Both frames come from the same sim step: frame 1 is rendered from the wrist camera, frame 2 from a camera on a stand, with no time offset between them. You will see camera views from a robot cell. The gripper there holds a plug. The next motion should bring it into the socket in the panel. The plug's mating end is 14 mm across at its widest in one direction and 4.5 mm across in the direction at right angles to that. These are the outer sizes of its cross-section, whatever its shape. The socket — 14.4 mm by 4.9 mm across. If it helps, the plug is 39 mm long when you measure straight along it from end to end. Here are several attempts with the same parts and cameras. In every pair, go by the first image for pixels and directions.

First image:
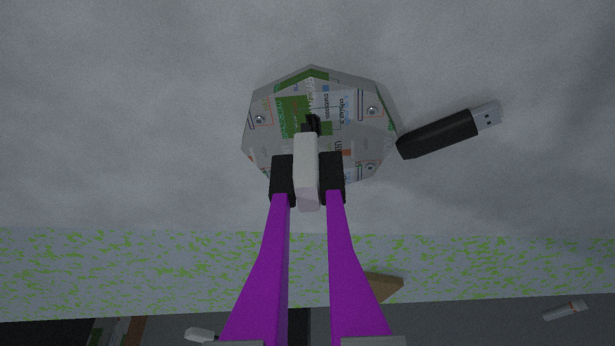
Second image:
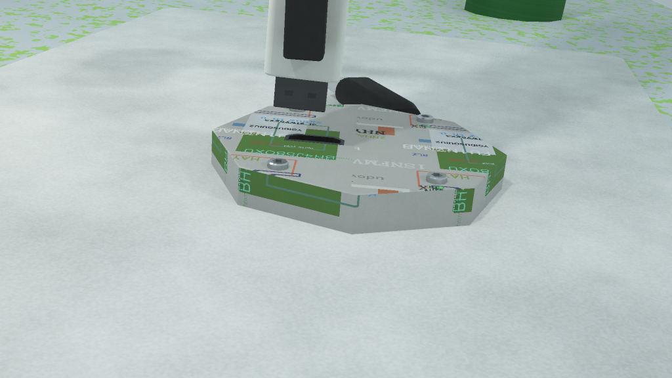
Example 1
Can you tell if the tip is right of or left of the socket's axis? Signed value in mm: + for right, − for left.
-3
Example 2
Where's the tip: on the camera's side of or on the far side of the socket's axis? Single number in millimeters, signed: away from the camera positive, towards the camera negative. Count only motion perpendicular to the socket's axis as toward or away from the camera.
-4
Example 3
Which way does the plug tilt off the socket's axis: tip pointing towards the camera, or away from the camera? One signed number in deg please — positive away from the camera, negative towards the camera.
-2
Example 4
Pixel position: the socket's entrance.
x=314, y=126
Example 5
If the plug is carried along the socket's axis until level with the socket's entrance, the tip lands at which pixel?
x=307, y=120

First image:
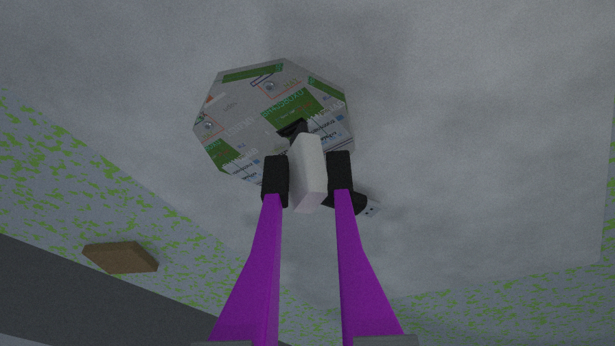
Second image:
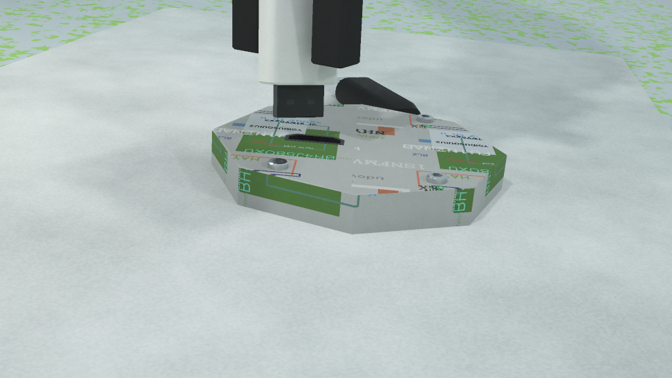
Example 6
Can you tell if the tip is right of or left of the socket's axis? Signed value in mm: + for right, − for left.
3
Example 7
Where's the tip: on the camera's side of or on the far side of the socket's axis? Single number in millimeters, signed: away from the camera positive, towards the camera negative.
-5
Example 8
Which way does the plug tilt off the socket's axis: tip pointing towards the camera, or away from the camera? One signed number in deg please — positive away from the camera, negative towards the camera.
-6
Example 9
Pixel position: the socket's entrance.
x=293, y=128
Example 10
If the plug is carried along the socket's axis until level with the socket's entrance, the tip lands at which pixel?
x=299, y=122
